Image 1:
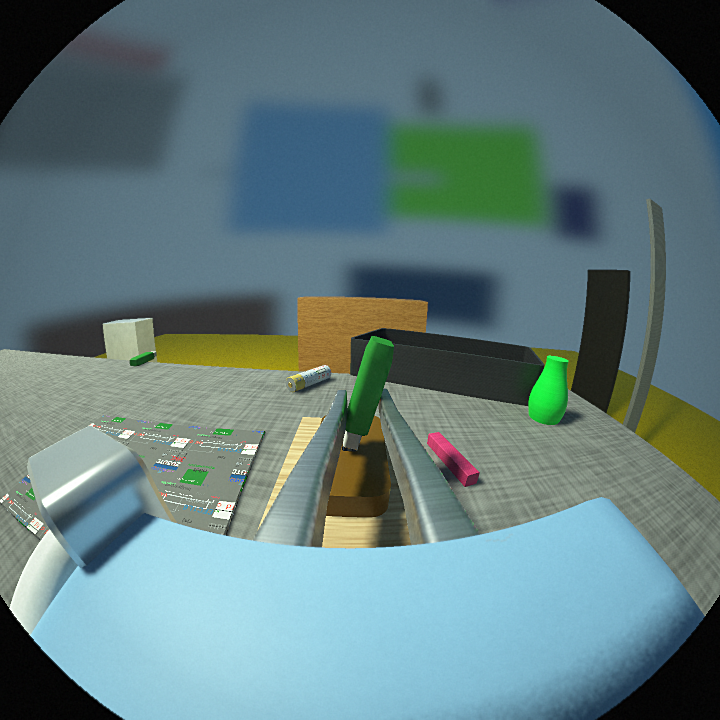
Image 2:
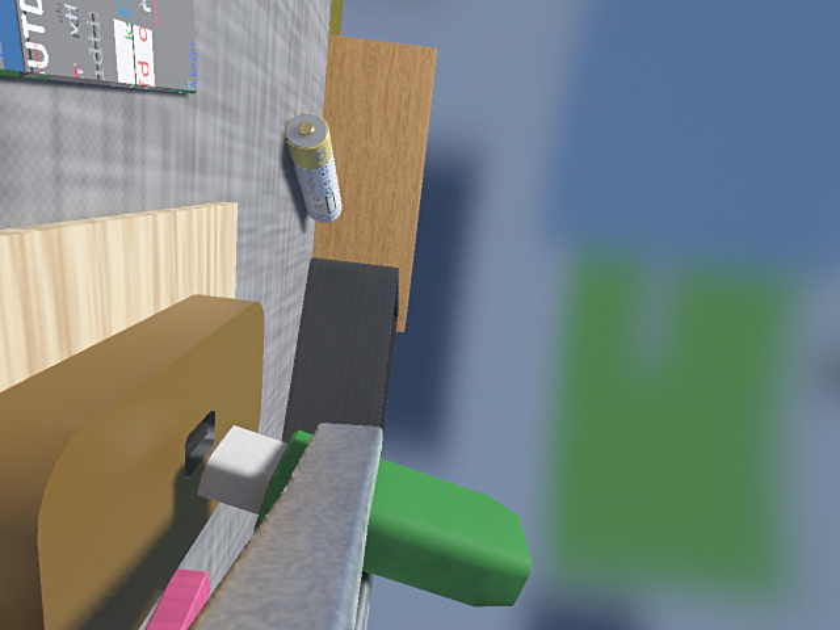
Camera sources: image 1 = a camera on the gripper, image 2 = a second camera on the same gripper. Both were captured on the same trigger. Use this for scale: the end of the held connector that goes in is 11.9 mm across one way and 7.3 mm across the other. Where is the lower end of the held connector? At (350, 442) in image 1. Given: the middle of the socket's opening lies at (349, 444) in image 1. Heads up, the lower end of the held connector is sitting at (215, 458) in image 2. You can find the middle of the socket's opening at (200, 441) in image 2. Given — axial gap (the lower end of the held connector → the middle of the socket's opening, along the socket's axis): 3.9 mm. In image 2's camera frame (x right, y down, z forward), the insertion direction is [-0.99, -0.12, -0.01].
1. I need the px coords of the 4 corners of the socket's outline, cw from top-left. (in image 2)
(215, 405), (214, 444), (185, 481), (185, 438)
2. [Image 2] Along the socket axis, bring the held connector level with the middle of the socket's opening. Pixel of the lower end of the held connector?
(191, 455)
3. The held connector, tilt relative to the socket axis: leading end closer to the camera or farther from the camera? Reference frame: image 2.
closer
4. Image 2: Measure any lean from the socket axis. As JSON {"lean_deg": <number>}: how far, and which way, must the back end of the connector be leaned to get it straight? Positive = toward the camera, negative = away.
{"lean_deg": 8}
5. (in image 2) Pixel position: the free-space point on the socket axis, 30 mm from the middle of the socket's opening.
(379, 462)
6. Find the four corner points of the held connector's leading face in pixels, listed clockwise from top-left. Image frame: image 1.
(343, 434), (357, 437), (357, 450), (342, 447)
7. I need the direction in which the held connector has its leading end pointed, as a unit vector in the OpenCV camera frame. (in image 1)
[-0.28, 0.93, 0.24]
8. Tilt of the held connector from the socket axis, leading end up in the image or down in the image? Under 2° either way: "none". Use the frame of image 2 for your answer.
up
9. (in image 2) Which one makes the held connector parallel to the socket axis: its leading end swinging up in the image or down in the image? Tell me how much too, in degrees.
down, 12°
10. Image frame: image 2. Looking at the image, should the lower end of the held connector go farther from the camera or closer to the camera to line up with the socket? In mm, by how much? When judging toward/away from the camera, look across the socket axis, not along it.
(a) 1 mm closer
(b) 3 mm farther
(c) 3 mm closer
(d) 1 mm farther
b
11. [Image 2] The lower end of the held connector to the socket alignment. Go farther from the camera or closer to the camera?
farther
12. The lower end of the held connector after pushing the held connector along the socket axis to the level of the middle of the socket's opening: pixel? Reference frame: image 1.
(350, 448)
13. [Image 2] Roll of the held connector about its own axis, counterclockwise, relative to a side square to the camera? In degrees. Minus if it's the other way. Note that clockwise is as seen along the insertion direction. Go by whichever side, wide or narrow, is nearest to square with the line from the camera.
34
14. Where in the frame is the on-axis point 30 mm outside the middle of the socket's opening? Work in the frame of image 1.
(351, 390)
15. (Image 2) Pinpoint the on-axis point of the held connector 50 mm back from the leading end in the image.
(503, 554)
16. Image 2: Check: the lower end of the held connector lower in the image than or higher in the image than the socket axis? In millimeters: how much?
lower, 2 mm
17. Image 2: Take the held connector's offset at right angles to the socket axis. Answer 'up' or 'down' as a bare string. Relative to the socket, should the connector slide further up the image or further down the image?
up
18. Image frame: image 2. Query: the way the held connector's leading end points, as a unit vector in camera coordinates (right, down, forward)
[-0.93, -0.35, -0.09]
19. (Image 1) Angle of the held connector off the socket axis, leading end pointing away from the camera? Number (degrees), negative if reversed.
0
